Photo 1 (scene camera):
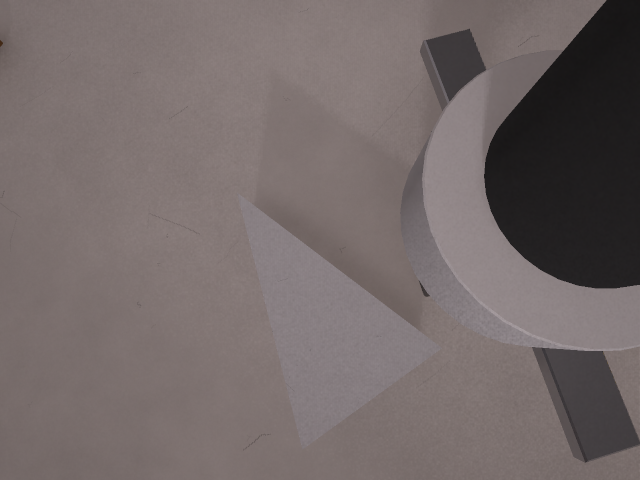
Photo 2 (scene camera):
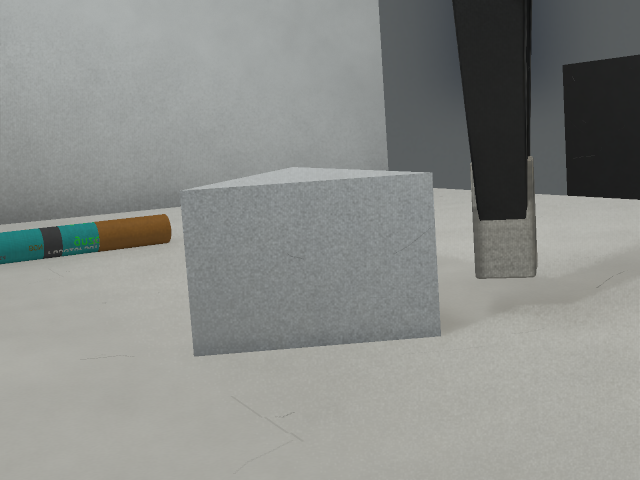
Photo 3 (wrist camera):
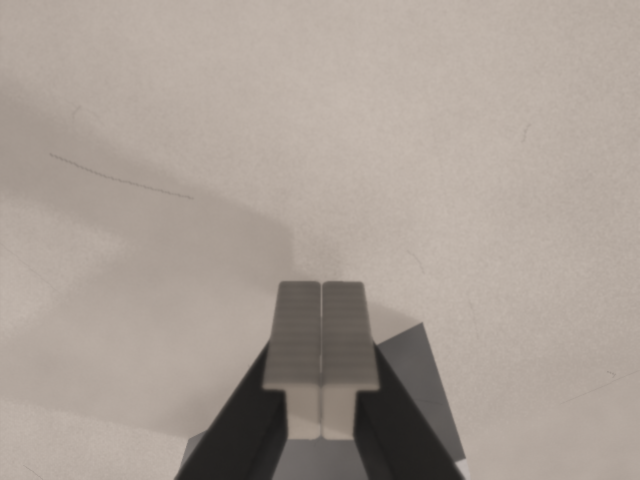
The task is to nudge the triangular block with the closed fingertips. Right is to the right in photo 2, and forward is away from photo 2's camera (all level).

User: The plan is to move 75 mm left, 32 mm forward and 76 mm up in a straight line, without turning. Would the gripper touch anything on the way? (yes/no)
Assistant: yes
